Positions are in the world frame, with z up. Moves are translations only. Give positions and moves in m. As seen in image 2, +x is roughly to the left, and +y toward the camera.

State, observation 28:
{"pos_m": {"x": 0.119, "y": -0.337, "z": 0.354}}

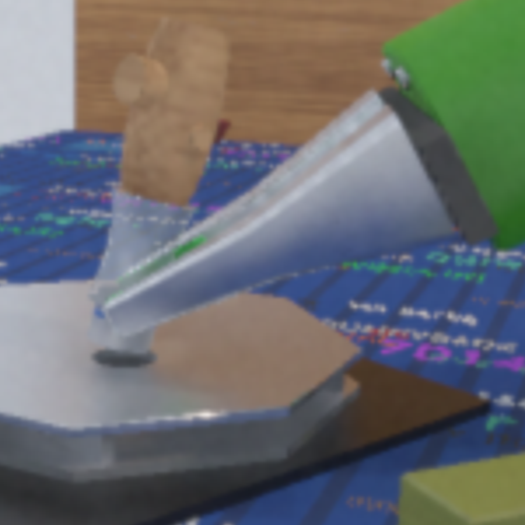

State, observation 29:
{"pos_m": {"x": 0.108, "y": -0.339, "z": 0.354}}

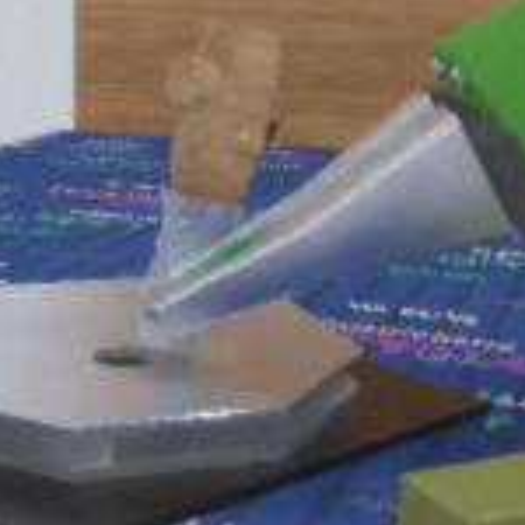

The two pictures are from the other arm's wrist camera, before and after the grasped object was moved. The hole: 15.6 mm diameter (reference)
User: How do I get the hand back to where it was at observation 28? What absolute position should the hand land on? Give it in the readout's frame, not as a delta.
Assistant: {"x": 0.119, "y": -0.337, "z": 0.354}
